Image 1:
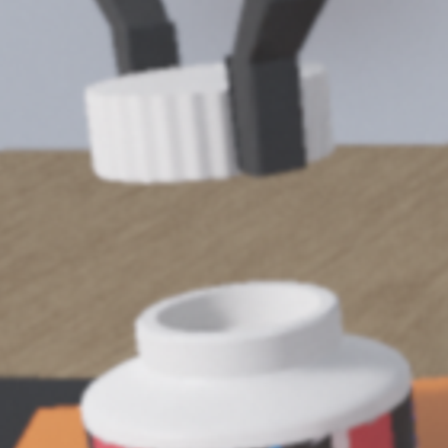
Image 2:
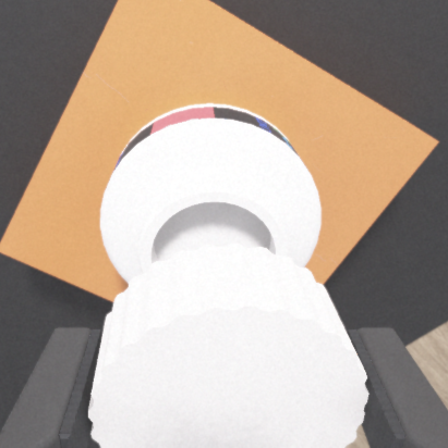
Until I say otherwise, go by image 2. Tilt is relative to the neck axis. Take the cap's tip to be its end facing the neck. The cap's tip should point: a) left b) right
b
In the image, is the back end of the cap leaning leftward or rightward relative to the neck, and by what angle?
Rightward, 2°
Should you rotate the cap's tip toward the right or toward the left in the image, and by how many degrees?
Toward the right, 2°
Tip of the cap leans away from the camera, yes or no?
No
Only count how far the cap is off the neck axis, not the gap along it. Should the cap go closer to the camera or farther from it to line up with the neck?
Farther
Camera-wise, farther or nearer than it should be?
Nearer
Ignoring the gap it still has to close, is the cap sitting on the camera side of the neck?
Yes
